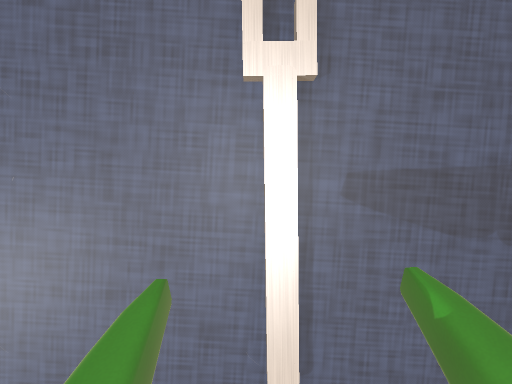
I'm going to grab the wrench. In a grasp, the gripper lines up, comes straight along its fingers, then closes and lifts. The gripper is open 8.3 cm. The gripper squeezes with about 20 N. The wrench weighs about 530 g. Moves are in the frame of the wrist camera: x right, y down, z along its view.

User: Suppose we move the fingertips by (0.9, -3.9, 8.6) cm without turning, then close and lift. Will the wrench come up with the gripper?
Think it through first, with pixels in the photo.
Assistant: Open fingertips: (221, 185) and (353, 179)
Their height above the table: 0.8 cm
Way in: clear.
The fingers overlap it by 0.7 cm from their tips.
Width at the pads: 2.0 cm
Once gripped, the pads press on it head-on.
Weight: about 530 g
Center of mass: (280, 181)
The pads can hold that.
Answer: Yes

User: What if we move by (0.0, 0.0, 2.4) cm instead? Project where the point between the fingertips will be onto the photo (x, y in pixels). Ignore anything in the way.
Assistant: (281, 268)

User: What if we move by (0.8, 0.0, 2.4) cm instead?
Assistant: (298, 267)

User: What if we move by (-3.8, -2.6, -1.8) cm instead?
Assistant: (166, 214)
